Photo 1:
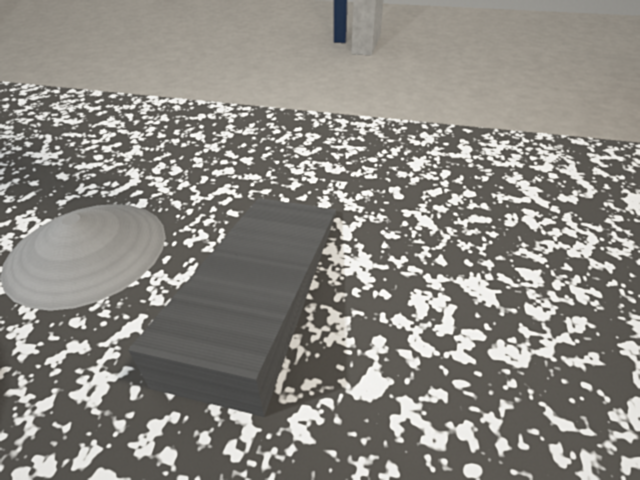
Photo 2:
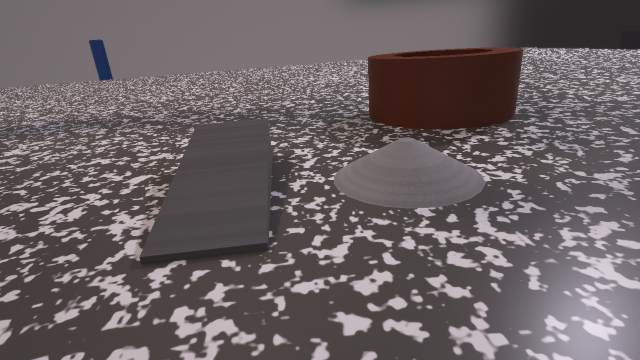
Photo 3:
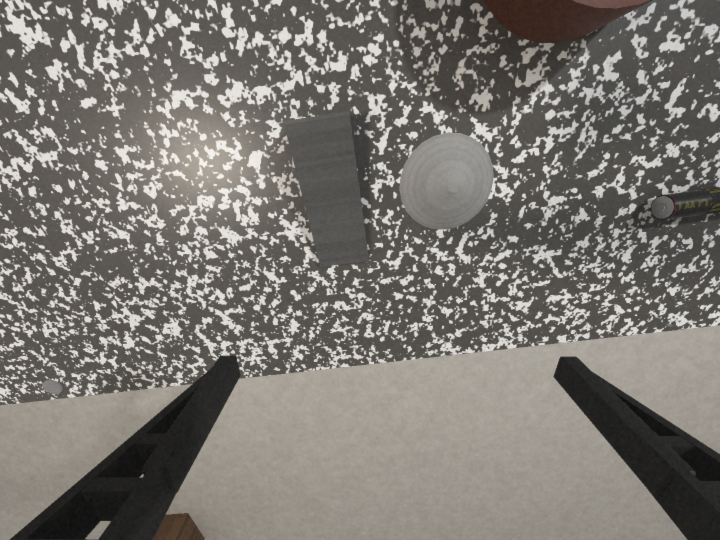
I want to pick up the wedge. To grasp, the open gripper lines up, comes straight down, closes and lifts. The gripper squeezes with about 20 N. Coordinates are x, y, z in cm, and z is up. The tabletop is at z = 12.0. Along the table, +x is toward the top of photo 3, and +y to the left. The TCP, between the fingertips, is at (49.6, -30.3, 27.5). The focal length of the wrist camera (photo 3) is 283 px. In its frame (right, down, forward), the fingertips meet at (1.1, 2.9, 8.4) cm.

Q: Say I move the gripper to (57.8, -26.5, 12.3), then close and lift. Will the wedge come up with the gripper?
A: No

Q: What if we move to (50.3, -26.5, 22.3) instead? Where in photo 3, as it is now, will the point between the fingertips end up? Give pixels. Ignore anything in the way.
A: (301, 273)

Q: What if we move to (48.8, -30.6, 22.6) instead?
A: (391, 306)

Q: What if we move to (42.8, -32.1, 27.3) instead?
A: (432, 497)

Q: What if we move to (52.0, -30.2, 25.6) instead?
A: (389, 267)
